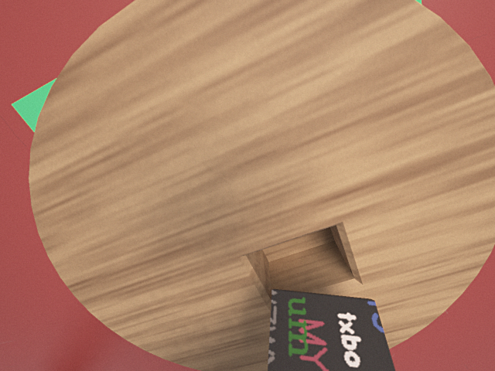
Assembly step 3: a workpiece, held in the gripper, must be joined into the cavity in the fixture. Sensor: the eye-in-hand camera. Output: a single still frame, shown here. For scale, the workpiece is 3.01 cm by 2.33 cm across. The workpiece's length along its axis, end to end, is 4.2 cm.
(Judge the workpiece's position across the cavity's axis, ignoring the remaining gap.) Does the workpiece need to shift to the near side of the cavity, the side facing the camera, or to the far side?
near

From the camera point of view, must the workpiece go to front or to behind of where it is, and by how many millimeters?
To front, 8 mm

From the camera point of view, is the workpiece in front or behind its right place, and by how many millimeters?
Behind, 8 mm

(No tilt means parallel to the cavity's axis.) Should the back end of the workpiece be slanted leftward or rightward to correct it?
It should be slanted rightward.

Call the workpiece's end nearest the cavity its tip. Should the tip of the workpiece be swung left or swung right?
It should be swung left.

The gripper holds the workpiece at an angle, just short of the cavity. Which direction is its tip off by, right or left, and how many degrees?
Right, 10 degrees

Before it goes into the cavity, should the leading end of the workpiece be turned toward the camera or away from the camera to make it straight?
away

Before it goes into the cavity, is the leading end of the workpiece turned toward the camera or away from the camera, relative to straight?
toward

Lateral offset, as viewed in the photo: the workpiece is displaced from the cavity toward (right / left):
Right

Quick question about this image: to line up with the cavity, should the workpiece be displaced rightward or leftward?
It should be displaced leftward.

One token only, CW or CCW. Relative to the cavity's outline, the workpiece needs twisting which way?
CCW

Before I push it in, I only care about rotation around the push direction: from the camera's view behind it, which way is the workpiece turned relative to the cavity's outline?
Clockwise

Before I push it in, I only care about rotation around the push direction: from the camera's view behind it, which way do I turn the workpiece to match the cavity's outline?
Counterclockwise
